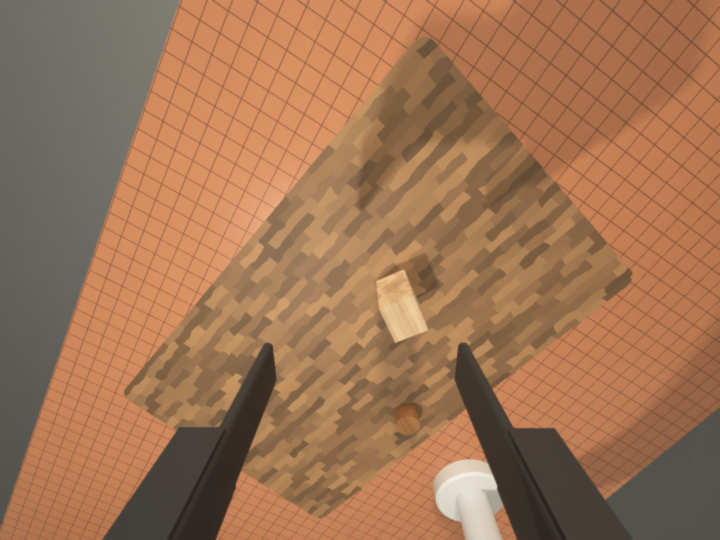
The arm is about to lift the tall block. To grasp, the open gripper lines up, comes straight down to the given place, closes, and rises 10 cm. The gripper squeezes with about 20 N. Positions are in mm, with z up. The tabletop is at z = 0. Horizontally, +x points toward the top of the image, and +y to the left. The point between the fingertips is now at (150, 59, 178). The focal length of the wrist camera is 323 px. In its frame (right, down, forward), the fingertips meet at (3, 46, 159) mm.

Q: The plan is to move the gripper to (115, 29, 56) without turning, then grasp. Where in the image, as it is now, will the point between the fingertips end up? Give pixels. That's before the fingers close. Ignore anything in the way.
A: (398, 312)

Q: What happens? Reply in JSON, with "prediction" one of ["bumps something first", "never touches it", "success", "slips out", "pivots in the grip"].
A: {"prediction": "success"}
